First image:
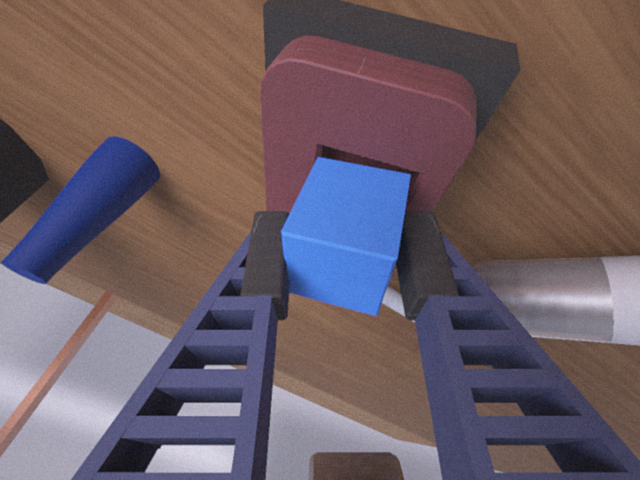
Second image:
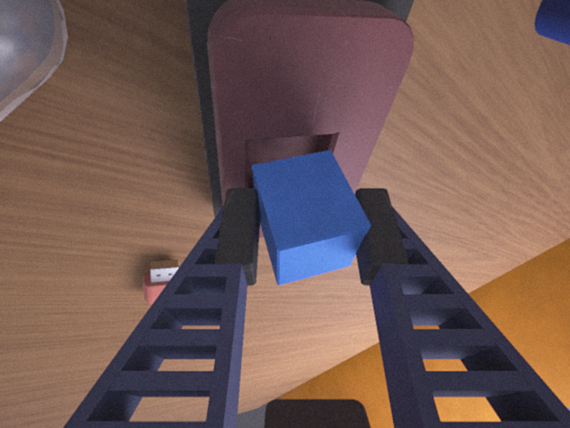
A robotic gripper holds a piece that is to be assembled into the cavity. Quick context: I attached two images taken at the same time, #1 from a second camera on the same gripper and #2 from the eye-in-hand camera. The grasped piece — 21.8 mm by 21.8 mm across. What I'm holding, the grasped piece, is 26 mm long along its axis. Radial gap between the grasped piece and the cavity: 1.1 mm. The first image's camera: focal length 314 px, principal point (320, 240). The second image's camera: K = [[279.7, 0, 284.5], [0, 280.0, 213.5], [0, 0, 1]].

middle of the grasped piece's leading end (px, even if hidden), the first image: (358, 199)
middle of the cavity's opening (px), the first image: (358, 196)
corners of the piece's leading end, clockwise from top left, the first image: (320, 158), (408, 174), (390, 234), (318, 218)
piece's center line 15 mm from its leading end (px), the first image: (345, 241)
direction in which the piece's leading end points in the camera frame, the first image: [0.28, -0.73, 0.63]
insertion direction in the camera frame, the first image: [0.29, -0.78, 0.56]
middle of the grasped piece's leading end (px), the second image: (290, 182)
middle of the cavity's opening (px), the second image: (288, 173)
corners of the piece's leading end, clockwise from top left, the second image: (253, 164), (328, 150), (318, 196), (258, 210)
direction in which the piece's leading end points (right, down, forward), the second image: [-0.28, -0.80, 0.53]
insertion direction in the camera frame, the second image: [-0.29, -0.75, 0.60]
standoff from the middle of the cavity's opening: 2 mm
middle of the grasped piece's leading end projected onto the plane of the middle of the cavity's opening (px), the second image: (287, 177)
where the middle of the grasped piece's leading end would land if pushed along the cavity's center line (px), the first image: (360, 192)
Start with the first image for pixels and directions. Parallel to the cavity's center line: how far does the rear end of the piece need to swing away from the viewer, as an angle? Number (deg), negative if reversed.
5
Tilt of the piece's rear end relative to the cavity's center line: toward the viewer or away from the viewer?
toward
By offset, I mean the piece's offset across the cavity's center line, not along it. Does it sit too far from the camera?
No.
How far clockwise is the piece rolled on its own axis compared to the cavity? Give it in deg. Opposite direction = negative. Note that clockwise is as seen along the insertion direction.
-7
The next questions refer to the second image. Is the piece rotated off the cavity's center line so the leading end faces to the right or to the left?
right
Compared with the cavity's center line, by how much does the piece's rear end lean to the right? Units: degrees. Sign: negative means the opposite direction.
-2
